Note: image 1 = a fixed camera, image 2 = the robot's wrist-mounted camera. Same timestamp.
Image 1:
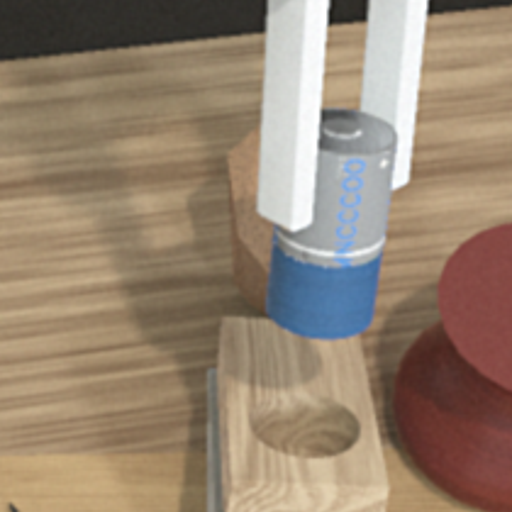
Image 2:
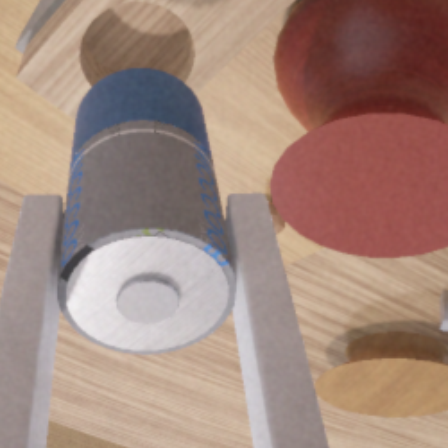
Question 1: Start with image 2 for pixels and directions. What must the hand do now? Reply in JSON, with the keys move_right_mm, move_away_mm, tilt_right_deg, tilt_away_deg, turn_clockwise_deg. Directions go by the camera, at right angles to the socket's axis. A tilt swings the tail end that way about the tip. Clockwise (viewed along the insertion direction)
{"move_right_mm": -0.1, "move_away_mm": 0.0, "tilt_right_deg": 0, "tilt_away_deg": 0, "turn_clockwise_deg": 0}
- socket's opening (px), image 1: (304, 424)
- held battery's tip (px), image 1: (319, 311)
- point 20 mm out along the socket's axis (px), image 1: (311, 372)
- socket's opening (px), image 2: (137, 55)
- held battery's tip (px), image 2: (140, 125)
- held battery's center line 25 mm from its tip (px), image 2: (142, 182)
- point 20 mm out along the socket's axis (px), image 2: (138, 85)
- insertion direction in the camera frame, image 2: [-0.11, -0.58, 0.81]
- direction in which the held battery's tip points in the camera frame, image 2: [-0.11, -0.58, 0.81]
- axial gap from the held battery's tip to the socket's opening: 42.2 mm
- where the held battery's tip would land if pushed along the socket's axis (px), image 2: (137, 55)
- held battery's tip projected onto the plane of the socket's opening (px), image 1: (304, 424)
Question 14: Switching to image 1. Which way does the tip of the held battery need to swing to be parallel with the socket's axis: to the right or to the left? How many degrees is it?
0°
